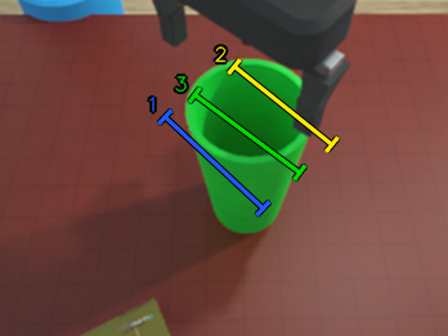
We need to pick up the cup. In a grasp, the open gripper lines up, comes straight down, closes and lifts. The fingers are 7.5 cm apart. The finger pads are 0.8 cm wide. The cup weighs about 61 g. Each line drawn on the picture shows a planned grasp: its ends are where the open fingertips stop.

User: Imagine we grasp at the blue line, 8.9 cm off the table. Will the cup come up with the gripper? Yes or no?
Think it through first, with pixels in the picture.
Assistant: Open fingertips: (165, 117) and (263, 208)
Way in: clear.
The fingers overlap it by 2.1 cm from their tips.
They meet a corner or a slope.
That's too steep for friction to hold.
Answer: No
